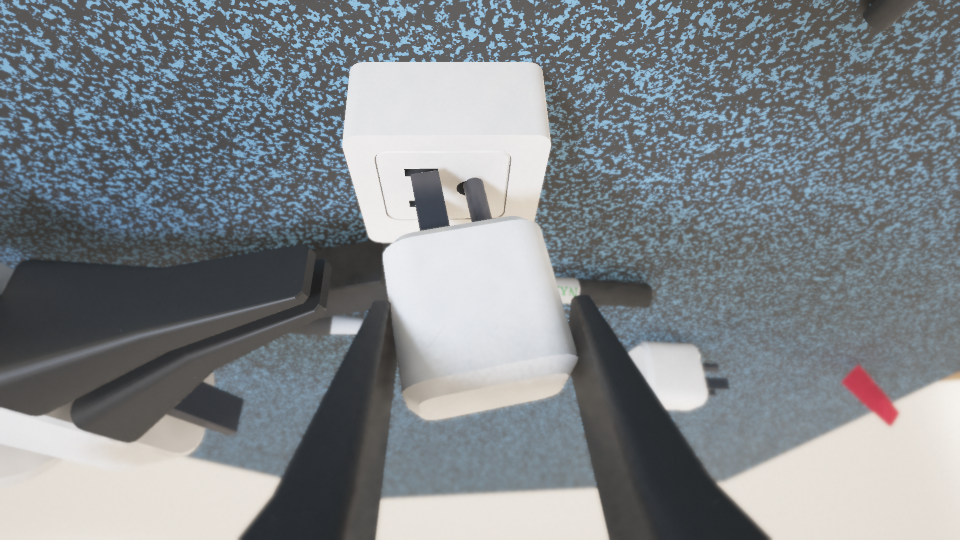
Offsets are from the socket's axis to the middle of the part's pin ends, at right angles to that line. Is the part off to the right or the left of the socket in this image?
The right
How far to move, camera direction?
3.0 mm away from the camera.
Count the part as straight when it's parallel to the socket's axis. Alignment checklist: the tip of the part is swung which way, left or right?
left
